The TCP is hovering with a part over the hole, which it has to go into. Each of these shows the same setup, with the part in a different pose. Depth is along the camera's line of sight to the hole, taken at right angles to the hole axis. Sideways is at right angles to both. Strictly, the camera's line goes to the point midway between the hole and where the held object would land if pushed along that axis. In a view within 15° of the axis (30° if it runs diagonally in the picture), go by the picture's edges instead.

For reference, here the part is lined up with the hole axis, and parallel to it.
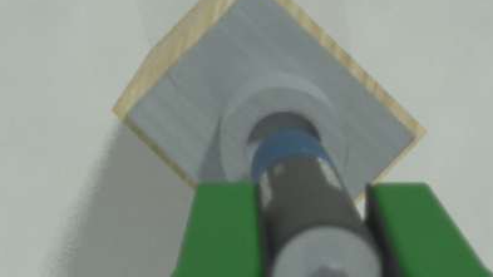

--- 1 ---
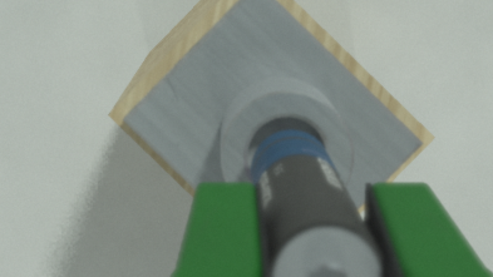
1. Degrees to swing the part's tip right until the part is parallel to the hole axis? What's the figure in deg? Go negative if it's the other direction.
0
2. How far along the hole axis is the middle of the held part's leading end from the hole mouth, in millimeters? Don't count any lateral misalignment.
Can't tell exactly from nearly end-on: probably 0 to 16 mm. A side view would settle it.

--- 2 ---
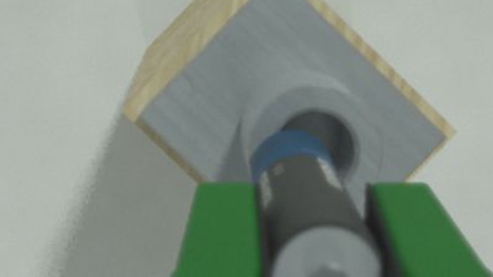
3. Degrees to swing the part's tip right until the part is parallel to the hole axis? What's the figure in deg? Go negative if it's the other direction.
-2
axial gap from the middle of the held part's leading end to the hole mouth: 2.9 mm
